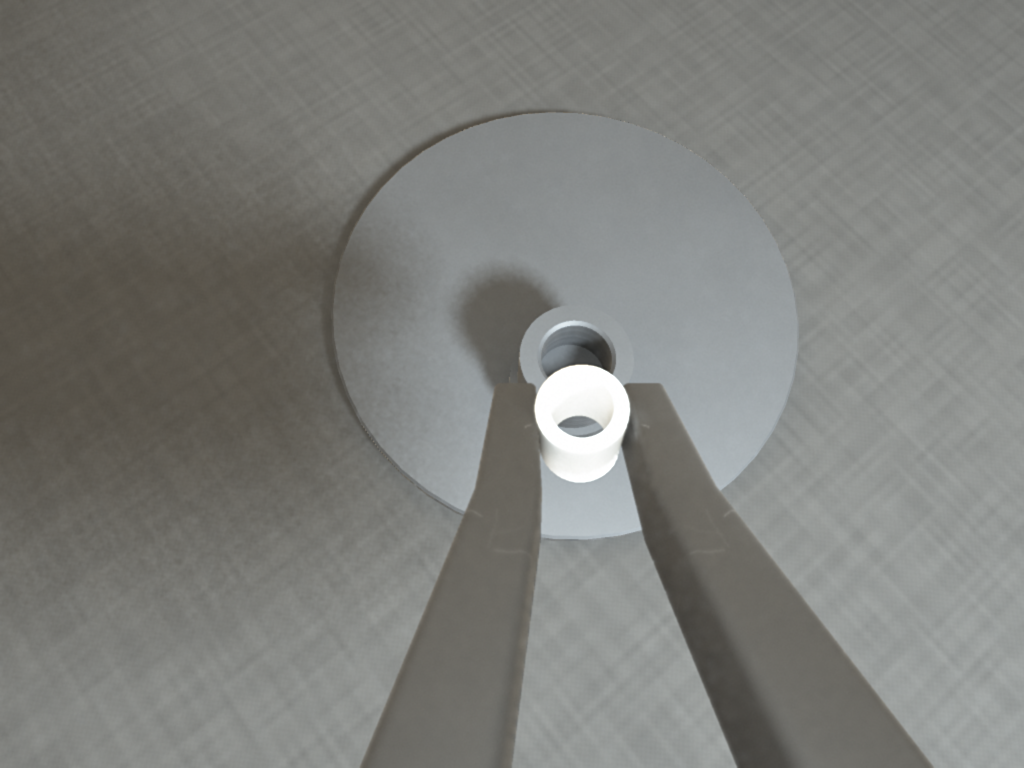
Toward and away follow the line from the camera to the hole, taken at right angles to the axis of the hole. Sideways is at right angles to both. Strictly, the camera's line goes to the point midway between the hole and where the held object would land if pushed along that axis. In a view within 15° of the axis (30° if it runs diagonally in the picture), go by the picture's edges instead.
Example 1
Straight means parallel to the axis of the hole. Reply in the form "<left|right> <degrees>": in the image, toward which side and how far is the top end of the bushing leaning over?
left 5.9

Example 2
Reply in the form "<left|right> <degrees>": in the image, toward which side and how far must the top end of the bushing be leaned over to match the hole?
right 5.9

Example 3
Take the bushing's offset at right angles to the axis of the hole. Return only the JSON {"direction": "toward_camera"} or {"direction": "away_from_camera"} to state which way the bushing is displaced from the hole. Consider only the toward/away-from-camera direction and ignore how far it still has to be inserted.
{"direction": "toward_camera"}
